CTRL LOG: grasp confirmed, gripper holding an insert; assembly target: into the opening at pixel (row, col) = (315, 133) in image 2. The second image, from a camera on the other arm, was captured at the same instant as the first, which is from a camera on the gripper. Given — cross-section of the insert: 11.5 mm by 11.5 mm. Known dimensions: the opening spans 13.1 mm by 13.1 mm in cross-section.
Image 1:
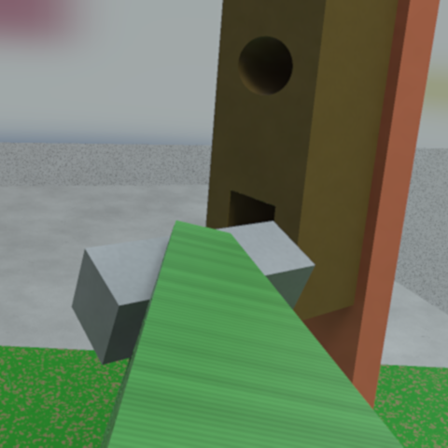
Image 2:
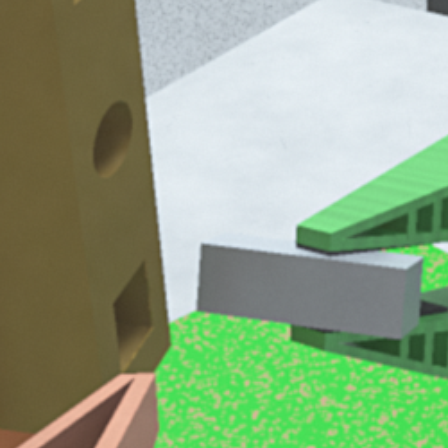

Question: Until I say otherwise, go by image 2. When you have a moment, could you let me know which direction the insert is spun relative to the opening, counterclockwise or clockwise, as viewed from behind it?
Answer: Clockwise
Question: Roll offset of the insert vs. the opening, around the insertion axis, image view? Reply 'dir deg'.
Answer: cw 21.6
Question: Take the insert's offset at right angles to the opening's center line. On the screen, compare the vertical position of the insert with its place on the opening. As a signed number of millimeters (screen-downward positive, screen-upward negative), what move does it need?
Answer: +8.6 mm
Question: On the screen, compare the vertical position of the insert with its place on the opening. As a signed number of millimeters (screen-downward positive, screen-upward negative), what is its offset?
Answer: -8.6 mm
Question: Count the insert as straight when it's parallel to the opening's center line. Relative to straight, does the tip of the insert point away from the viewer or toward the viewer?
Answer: away
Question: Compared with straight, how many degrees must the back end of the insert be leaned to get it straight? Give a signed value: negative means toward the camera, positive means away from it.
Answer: +1.8°
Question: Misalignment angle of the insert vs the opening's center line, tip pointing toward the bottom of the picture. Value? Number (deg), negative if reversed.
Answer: -1.2
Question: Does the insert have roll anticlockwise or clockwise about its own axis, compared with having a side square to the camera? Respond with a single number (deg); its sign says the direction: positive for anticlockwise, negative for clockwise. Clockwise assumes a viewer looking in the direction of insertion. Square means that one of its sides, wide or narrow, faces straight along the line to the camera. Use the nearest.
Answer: 12.7
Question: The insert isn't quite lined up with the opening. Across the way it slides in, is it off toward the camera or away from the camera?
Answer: away
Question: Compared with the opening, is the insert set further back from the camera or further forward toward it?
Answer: Further back
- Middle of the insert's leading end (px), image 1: (281, 268)
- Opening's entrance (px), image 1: (248, 229)
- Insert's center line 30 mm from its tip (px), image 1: (125, 299)
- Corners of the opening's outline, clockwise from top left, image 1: (230, 190), (275, 206), (268, 272), (224, 250)
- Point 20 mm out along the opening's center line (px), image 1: (164, 244)
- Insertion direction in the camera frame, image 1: [0.81, -0.10, 0.58]
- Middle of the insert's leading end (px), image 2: (211, 271)
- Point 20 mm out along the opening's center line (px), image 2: (254, 329)
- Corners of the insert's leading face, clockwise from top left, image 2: (200, 242), (226, 232), (221, 298), (195, 311)
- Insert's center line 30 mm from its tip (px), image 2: (383, 293)
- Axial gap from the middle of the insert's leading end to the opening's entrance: 7.0 mm
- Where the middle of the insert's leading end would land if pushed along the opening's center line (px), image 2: (171, 267)
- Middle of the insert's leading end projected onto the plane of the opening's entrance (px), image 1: (309, 261)
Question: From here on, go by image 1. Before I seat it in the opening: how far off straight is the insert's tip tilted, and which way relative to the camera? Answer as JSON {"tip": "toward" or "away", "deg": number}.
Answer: {"tip": "toward", "deg": 1.9}
